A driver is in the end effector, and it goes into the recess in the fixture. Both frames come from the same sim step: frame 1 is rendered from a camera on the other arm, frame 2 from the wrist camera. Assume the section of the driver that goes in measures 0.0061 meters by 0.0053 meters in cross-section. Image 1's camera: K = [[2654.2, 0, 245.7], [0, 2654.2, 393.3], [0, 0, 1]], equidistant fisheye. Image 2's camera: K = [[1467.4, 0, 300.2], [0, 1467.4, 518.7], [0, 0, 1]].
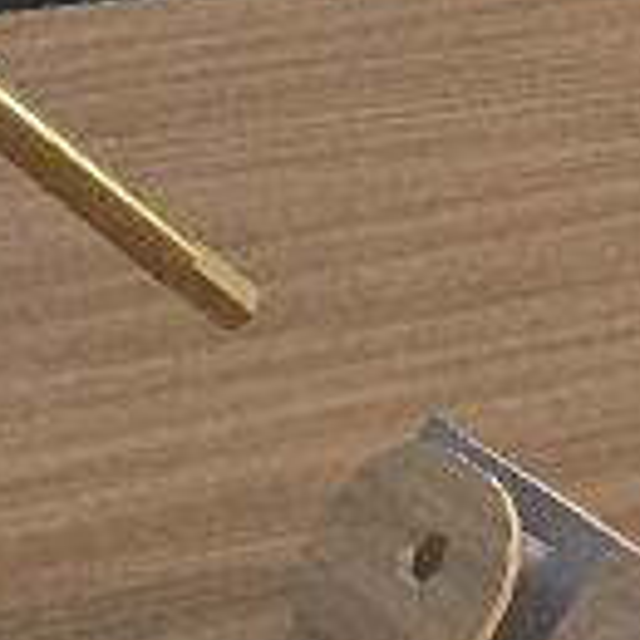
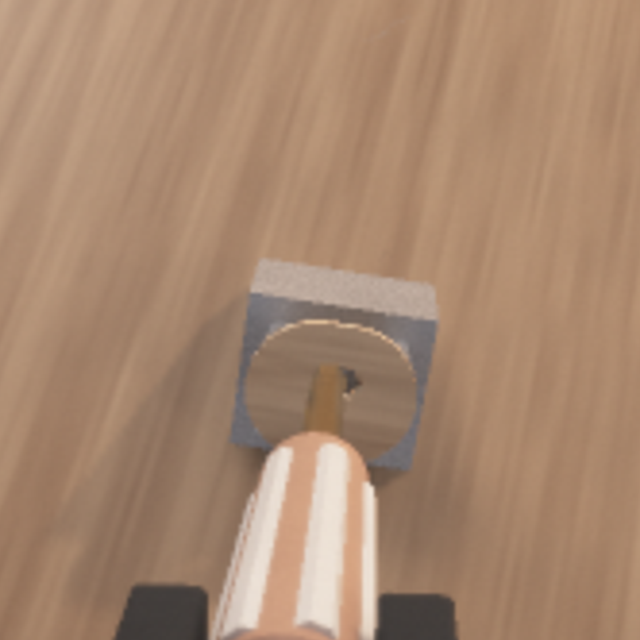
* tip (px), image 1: [241, 311]
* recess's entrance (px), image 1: [421, 555]
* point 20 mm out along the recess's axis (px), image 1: [297, 484]
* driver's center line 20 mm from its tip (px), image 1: [112, 205]
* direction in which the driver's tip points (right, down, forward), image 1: [0.65, 0.51, 0.56]
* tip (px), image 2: [329, 378]
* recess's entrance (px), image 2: [343, 383]
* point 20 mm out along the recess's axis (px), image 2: [341, 417]
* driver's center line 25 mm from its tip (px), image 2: [324, 411]
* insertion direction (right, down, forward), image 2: [0.05, -0.40, 0.91]
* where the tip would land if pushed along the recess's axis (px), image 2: [334, 320]
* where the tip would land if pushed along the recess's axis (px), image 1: [464, 450]
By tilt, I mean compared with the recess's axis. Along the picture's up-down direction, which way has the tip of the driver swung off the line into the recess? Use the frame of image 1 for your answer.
Downward
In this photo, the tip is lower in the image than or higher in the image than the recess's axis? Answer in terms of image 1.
higher
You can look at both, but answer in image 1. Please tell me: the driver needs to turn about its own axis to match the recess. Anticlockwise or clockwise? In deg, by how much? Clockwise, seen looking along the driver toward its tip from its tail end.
Can't tell exactly from this view: somewhere between 21 degrees clockwise and 9 degrees anticlockwise. A closer look or another angle would help.
